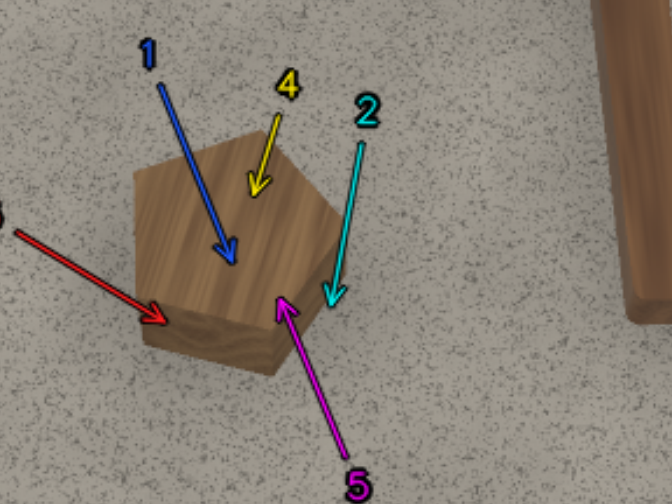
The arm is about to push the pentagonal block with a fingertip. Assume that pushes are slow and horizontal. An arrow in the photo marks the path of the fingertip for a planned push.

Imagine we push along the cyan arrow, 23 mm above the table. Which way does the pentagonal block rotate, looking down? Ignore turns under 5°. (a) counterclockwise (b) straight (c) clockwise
c

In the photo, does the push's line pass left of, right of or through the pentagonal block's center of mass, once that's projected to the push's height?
Right of it

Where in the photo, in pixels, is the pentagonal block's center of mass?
(231, 255)

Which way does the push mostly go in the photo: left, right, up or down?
down
